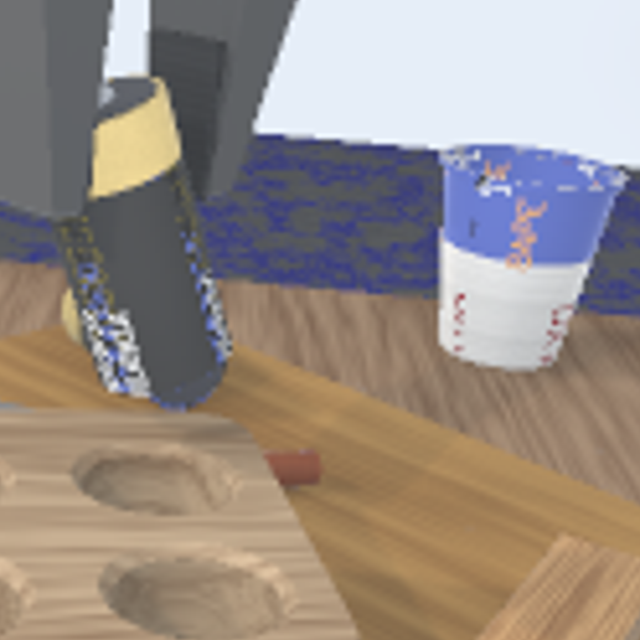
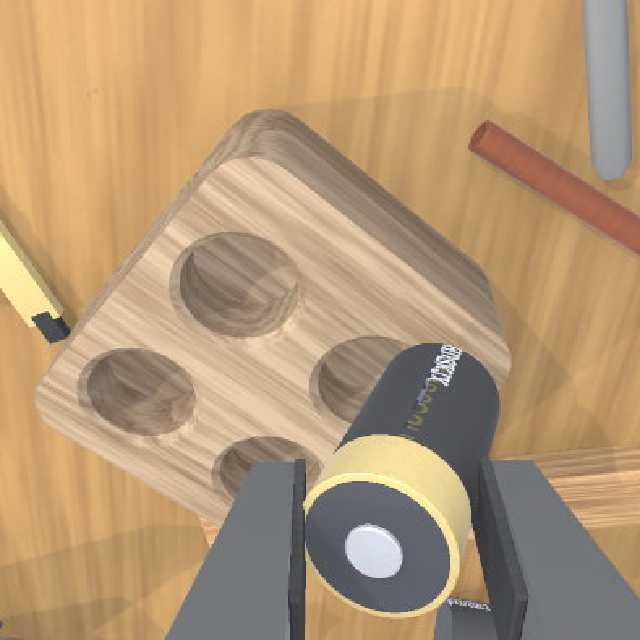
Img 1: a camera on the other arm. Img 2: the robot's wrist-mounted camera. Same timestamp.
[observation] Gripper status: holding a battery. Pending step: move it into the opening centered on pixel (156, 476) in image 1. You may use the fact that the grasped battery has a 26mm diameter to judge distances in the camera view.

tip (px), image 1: [165, 360]
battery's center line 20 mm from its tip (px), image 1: [137, 264]
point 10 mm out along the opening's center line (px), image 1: [160, 426]
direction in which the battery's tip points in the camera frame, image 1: [0.24, 0.80, 0.55]
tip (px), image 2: [439, 398]
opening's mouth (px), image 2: [373, 389]
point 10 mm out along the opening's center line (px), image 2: [374, 417]
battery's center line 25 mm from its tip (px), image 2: [412, 460]
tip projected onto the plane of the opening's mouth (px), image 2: [432, 353]
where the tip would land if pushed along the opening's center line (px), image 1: [159, 438]
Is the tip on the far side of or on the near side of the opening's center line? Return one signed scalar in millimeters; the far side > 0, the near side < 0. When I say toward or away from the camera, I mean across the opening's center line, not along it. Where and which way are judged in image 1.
17.5
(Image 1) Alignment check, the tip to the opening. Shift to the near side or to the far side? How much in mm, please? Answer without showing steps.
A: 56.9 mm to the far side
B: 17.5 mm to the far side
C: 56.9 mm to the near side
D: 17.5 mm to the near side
D
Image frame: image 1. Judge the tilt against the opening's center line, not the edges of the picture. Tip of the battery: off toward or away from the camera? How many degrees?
Away, 7°
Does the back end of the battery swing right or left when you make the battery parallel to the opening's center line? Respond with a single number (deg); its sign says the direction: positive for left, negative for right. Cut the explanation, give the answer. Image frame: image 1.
-19
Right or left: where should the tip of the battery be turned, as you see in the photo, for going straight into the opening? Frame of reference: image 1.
left
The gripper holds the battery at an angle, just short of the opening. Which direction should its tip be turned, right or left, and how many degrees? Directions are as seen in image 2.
Left, 16 degrees
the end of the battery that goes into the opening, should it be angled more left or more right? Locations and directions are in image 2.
left
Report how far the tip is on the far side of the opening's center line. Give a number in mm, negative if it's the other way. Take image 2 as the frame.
-9.5
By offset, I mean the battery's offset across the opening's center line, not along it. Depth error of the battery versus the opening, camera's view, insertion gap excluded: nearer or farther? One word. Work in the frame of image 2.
nearer
